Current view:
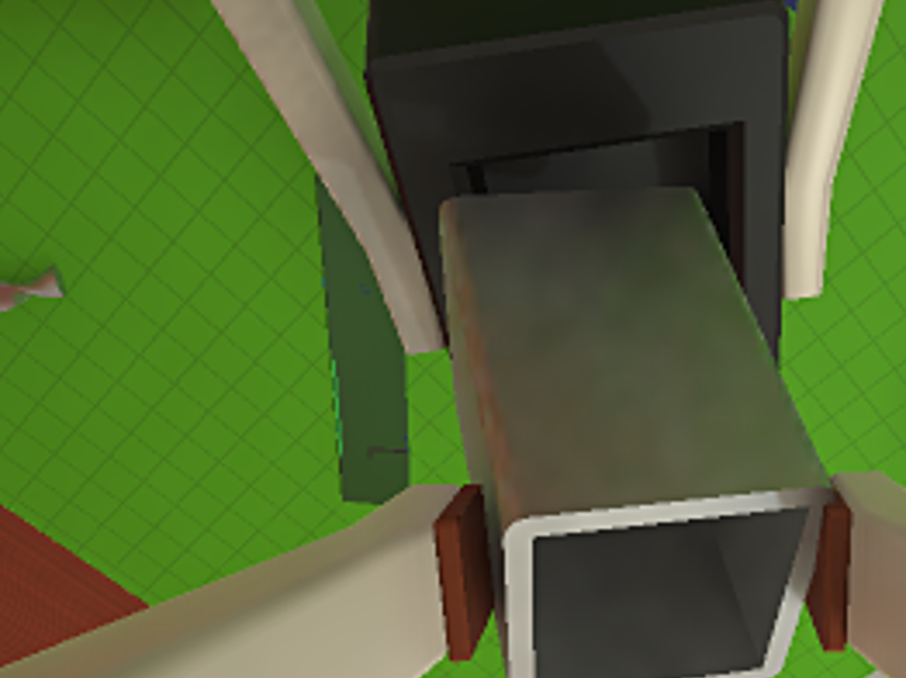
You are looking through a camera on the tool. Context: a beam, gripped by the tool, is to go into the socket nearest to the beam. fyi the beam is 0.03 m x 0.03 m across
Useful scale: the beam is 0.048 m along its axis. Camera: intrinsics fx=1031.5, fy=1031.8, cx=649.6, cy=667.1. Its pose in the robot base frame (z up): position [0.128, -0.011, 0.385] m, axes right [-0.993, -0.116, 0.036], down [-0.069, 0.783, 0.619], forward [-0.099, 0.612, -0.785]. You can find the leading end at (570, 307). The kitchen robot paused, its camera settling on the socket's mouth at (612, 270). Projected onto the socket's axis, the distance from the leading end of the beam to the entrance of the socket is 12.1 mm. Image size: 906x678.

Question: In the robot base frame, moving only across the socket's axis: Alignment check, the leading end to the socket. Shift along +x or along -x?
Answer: -x
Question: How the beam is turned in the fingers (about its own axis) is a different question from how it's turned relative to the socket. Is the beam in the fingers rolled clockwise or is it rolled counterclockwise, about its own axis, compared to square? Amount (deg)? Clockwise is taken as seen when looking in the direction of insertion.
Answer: 7.0 degrees clockwise
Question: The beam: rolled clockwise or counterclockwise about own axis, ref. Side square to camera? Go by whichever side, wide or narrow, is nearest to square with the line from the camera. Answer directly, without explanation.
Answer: clockwise
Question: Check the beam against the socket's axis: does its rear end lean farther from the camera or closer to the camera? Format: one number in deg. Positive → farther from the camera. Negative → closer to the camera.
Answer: -1.2
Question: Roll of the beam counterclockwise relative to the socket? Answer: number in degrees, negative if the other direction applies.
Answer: -10.0
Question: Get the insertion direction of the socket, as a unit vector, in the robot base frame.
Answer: [0.12, -0.31, -0.94]
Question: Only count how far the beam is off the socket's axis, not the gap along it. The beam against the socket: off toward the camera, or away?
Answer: toward the camera
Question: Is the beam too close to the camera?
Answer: Yes.
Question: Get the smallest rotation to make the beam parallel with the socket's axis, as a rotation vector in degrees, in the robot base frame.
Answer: [-2, 6, -2]
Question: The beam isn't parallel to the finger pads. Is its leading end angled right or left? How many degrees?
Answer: 12.7 degrees left
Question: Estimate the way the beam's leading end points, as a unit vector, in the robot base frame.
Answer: [0.23, -0.26, -0.94]
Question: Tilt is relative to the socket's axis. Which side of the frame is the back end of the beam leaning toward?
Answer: Right
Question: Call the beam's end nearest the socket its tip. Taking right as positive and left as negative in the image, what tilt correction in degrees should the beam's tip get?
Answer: 6.6°
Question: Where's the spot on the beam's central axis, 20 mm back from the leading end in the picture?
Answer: (602, 415)
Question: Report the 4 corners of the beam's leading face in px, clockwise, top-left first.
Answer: (436, 197), (702, 185), (675, 394), (455, 413)
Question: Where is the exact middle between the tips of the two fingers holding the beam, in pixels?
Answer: (646, 542)
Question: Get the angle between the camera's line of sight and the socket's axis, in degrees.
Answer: 36.3
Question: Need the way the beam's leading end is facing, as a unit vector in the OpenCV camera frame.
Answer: [-0.23, -0.80, 0.55]
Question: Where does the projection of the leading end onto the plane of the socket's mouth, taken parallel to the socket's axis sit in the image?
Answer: (563, 246)
